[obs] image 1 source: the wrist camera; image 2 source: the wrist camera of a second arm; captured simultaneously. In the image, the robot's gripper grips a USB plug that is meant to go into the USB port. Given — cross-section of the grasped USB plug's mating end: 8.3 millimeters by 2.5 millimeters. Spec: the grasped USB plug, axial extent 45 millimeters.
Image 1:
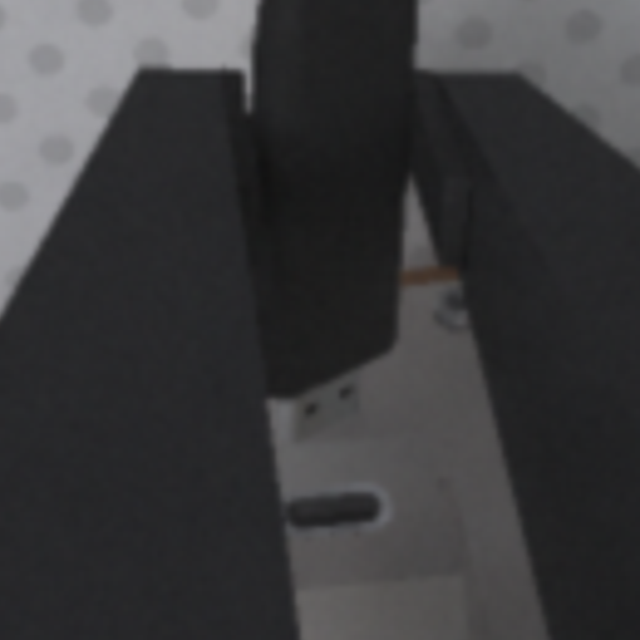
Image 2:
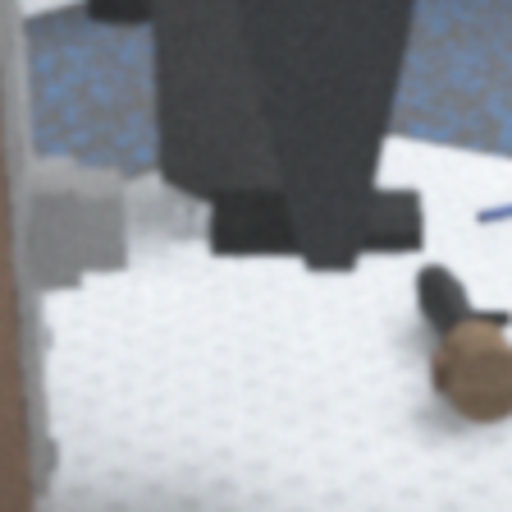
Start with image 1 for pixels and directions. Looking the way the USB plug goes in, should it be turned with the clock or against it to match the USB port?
With it
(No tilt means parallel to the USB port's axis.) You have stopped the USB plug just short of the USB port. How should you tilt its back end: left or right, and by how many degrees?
Left, 9.6°
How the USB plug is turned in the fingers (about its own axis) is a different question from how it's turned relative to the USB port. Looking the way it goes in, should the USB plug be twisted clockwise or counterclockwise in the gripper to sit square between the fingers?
It should be twisted clockwise in the gripper.
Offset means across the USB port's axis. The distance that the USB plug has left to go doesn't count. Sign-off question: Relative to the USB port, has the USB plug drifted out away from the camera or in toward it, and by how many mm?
Out away from the camera, 1.5 mm
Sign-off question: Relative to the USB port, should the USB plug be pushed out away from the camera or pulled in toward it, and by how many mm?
In toward the camera, 1.5 mm
